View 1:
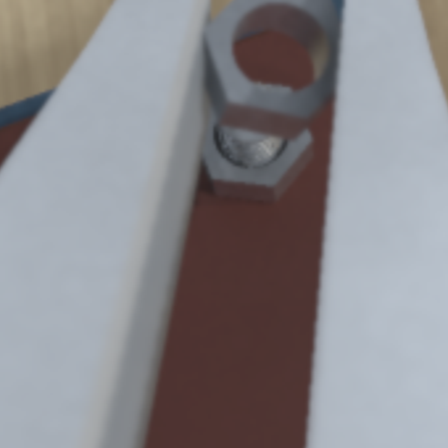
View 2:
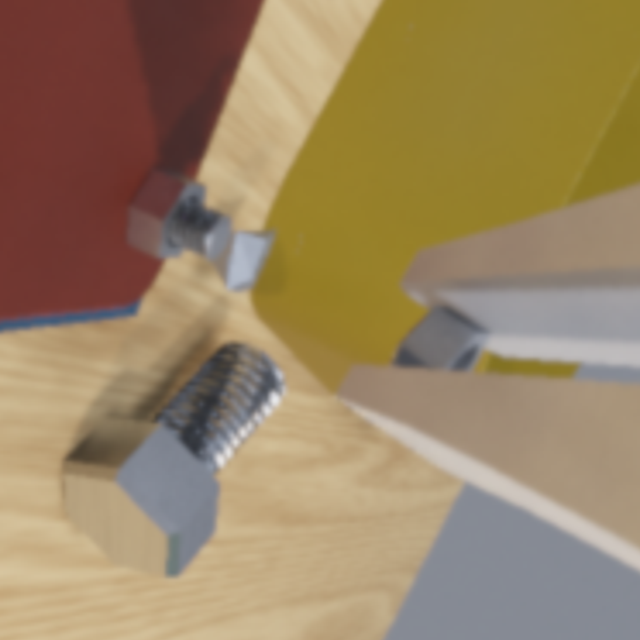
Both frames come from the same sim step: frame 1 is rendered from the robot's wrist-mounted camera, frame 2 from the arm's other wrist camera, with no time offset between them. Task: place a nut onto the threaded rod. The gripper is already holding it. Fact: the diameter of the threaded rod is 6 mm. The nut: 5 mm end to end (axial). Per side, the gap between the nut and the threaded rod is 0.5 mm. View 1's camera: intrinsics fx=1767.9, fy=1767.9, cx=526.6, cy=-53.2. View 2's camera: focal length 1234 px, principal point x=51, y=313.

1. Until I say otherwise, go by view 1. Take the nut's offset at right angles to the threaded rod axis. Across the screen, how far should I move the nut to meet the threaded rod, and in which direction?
1.9 mm to the left

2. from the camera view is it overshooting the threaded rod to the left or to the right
to the right

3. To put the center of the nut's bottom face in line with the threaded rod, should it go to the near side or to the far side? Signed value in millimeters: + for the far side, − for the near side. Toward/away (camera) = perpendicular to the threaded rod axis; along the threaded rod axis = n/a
7.8

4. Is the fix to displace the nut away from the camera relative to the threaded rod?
Yes

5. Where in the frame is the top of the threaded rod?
x=249, y=111

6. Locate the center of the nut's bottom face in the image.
x=268, y=73

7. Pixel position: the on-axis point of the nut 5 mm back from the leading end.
x=280, y=47

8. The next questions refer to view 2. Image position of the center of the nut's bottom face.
x=416, y=341

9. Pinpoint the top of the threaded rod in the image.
x=220, y=238

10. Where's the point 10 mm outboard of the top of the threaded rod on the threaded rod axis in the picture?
x=293, y=272

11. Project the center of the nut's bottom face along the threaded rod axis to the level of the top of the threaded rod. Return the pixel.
x=191, y=237

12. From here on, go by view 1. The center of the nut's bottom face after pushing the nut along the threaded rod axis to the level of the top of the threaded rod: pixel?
x=280, y=192

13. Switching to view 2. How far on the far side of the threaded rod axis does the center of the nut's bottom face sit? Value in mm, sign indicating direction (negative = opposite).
-7.9
